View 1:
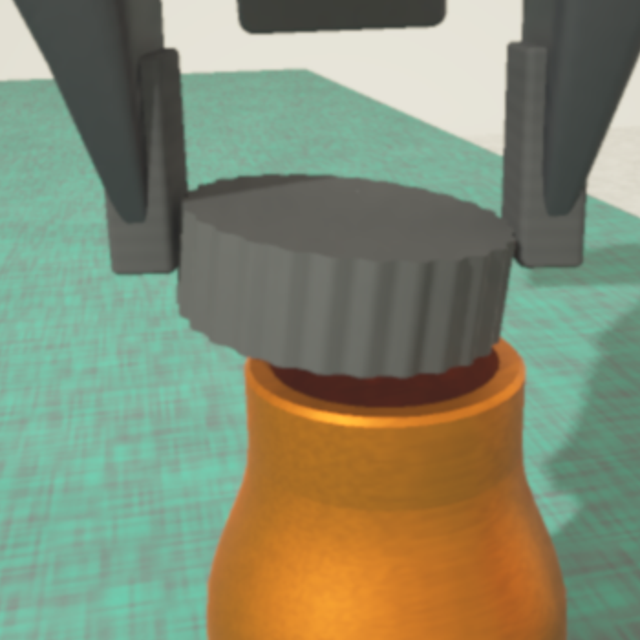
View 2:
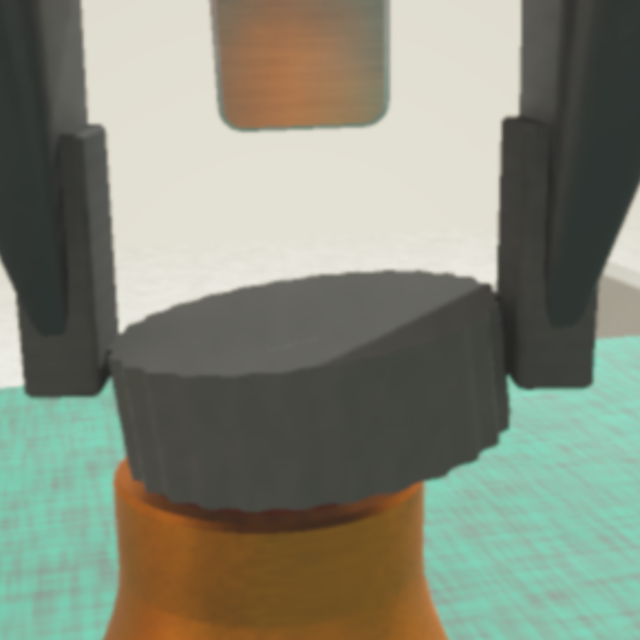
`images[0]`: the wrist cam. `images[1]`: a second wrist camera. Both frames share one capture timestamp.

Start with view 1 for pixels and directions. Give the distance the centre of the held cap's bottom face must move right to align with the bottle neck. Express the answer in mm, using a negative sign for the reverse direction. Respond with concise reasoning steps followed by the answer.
Bottom at (339, 309), bottle neck at (383, 356)
Gap along the axis ≈ 5.3 mm
Pushed straight on, it lands at (339, 345)
Its miss has a component of 43.8 px left
Scale that way ≈ 7.47 px/mm
Offset = 43.8 / 7.47 = 5.9 mm
Final answer: +5.9

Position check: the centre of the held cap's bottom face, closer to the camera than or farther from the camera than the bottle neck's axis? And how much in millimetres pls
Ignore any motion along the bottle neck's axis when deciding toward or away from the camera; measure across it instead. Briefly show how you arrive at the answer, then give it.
View 1: bottom at (339, 309), bottle neck at (383, 356)
View 2: bottom at (317, 431), bottle neck at (268, 462)
Let g be the gap along the axis, d the offset away from view 1's camera, and s the offset to the right in view 1
s ≈ -5.9 mm
In view 1 it looks 6.4 mm out along the axis: 0.92 g + 0.39 d + 0.01 s = 6.4
In view 2 it looks 3.3 mm out along the axis: 0.93 g - 0.36 d + 0.02 s = 3.3
Solving: g = 5.3 mm, d = 4.1 mm
Final answer: Farther, 4.1 mm
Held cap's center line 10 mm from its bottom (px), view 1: (346, 237)
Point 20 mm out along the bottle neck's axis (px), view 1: (382, 209)
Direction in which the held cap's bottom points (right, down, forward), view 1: [-0.10, 0.96, 0.28]
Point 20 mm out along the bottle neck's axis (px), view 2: (264, 297)
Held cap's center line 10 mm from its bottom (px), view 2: (305, 347)
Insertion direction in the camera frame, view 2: [0.02, 0.96, 0.28]
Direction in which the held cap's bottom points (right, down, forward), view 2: [0.14, 0.95, 0.27]
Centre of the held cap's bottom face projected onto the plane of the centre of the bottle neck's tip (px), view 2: (318, 474)
